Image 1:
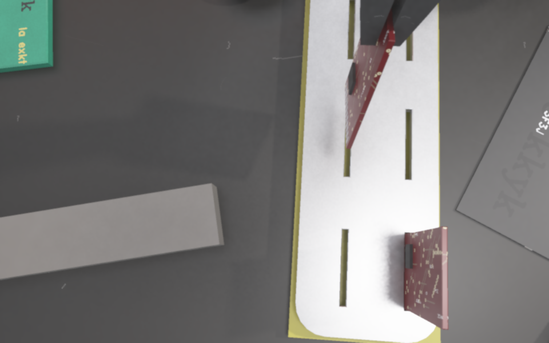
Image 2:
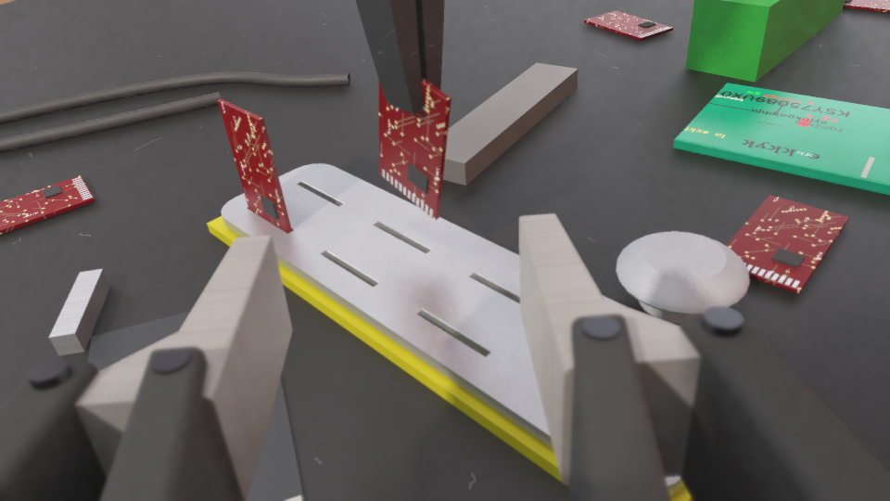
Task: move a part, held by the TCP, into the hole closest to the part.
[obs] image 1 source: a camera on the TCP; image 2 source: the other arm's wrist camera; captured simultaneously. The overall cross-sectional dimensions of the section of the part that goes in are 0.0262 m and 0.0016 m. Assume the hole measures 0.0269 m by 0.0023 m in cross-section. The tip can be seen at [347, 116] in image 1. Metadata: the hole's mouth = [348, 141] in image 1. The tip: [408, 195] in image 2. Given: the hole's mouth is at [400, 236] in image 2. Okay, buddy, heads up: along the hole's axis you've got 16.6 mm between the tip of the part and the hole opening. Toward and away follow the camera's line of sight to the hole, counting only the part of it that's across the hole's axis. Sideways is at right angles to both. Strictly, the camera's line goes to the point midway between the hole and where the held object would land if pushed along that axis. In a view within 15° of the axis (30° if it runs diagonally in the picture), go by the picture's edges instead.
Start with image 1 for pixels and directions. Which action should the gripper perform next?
Swing the part's upper end 19.6° nearer to the camera, pivoting on its tip. Shift the part 3.0 mm to the right and 3.7 mm nearer to the camera. Then guide it straight in.
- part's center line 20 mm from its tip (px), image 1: [361, 77]
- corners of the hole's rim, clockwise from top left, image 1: [346, 106], [352, 106], [350, 176], [343, 176]
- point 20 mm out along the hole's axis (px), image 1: [353, 126]
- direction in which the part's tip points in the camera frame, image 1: [-0.07, 0.48, 0.88]
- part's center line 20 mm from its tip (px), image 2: [410, 151]
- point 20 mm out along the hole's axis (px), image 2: [393, 184]
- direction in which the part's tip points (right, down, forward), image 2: [-0.07, 0.60, 0.80]
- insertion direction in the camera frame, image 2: [0.08, 0.81, 0.58]
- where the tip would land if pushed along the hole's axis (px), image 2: [413, 238]
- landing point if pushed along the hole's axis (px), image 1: [343, 129]
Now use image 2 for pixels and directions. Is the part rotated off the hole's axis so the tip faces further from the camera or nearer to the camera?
further
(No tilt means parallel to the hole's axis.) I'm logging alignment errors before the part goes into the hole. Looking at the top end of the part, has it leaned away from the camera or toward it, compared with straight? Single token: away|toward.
toward
